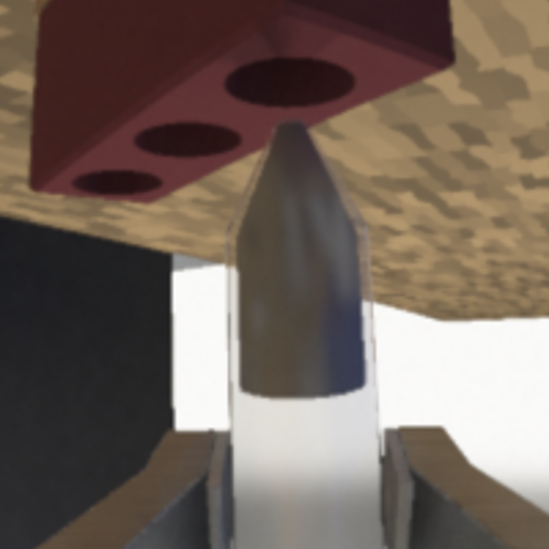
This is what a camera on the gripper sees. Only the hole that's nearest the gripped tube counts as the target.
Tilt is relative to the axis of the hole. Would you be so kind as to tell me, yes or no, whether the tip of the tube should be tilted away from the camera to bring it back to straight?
No

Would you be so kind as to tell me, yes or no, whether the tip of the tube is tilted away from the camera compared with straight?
Yes

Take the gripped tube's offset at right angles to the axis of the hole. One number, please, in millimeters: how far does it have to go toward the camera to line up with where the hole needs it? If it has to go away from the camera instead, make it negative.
-3.7 mm

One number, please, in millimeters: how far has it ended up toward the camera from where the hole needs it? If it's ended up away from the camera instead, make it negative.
+3.7 mm
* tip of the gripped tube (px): (291, 126)
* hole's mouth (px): (289, 84)
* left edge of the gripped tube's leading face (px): (274, 126)
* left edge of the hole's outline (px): (223, 86)
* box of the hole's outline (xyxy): [223, 57, 355, 107]
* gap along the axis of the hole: 11.6 mm
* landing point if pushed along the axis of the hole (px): (290, 77)
